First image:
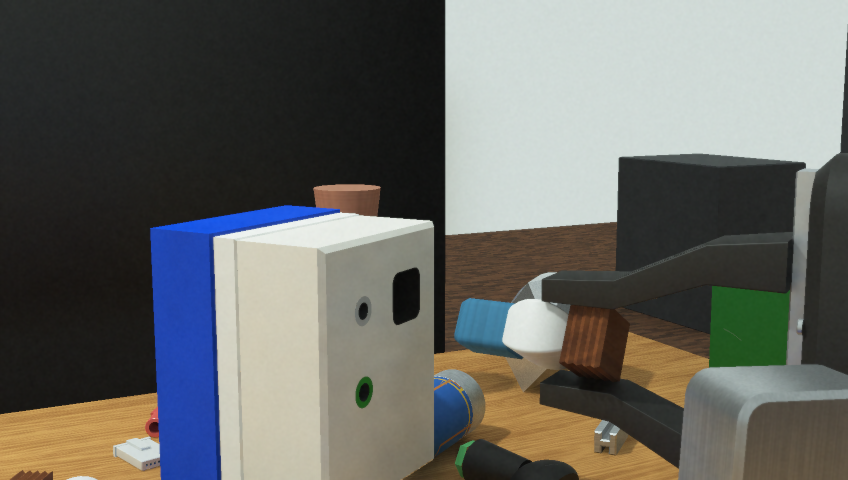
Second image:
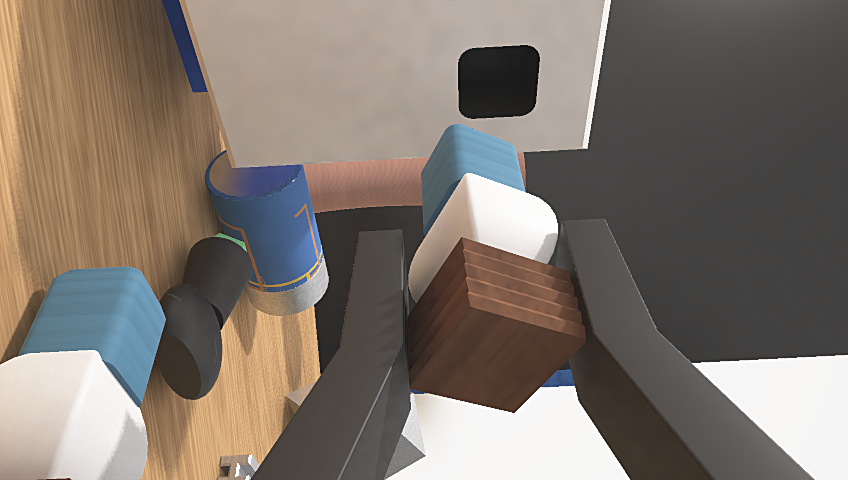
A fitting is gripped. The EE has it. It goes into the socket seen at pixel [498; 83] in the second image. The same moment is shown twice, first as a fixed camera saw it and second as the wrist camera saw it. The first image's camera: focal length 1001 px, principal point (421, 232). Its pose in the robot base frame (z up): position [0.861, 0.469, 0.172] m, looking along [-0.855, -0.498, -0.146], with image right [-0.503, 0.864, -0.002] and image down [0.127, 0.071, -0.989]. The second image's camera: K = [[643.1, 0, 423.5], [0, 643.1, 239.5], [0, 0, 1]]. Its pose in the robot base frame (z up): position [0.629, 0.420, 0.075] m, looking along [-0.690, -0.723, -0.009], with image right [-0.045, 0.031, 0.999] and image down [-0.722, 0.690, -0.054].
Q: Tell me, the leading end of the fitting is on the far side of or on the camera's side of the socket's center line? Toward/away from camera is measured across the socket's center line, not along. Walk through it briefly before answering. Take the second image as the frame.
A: The second image: tip at (466, 157), socket at (498, 83)
The first image: tip at (466, 324), socket at (406, 295)
Let g be the gap along the axis, d the offset away from the second image's camera, and s the offset to the right in the second image
s ≈ -10.3 mm
In the second image it looks 14.2 mm out along the axis: 0.52 g + 0.86 d + 0.05 s = 14.2
In the first image it looks 23.1 mm out along the axis: 0.86 g + 0.46 d - 0.2 s = 23.1
Solving: g = 22.6 mm, d = 3.4 mm
Answer: Far side

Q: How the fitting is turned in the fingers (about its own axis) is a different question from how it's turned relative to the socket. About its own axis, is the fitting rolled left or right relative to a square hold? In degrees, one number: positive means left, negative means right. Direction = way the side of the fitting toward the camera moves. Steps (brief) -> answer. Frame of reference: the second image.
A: Across its tip, its midline runs from (437, 146) to (495, 167)
Square in the fingers, that would run from (434, 158) to (499, 155)
So it's rolled about 27° right
Answer: -27

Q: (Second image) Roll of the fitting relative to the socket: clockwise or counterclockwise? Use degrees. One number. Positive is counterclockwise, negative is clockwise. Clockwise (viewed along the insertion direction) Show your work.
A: Across its tip, its midline runs from (437, 146) to (495, 167)
Matched to the socket, that would run from (434, 158) to (499, 155)
So it's rolled about 27° clockwise
Answer: -27

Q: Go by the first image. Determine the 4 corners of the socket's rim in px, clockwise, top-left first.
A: (392, 274), (419, 265), (420, 316), (392, 327)

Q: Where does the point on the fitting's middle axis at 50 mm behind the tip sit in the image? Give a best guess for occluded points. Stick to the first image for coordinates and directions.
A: (594, 341)

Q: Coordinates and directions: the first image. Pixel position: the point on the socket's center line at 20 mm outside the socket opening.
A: (453, 301)

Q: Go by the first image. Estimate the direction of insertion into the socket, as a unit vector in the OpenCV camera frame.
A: [-0.86, -0.07, 0.50]

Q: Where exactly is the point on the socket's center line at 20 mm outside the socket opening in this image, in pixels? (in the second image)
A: (508, 129)

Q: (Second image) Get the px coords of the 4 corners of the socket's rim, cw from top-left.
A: (457, 48), (541, 44), (535, 115), (458, 119)

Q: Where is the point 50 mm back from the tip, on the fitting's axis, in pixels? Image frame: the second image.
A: (489, 329)

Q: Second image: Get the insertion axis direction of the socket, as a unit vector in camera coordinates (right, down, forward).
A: [-0.03, -0.69, 0.72]

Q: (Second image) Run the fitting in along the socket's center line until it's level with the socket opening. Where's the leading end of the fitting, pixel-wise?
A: (459, 104)

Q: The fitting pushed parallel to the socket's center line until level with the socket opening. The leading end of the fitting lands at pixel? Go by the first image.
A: (414, 317)

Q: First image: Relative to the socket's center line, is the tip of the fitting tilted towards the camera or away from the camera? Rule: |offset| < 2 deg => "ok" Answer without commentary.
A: ok

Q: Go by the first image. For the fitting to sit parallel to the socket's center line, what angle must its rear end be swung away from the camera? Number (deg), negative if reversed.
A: 0
